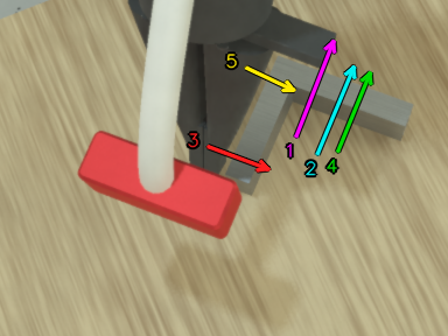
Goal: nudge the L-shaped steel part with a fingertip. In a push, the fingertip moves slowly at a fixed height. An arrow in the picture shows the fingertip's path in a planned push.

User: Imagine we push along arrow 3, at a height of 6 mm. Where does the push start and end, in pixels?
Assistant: From (208, 146) to (268, 168)

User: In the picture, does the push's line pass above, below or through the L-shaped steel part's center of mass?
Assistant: Below it

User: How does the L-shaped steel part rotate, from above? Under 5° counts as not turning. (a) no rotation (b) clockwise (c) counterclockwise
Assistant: c
